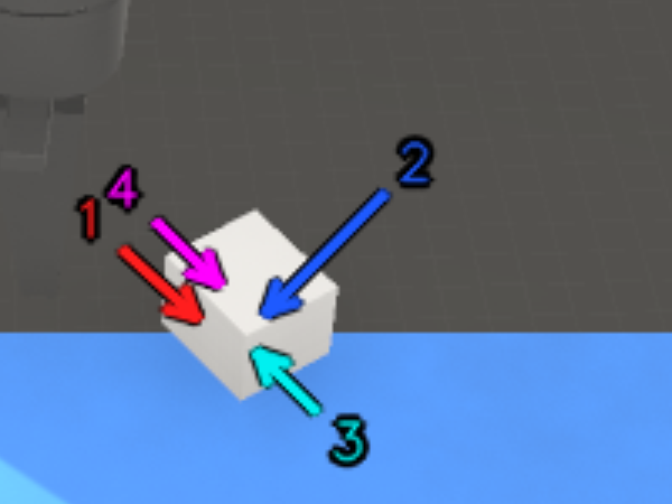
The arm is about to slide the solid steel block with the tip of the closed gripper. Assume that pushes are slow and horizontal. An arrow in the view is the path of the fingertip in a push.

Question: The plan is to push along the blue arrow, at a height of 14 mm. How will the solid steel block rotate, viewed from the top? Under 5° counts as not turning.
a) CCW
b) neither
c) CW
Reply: c
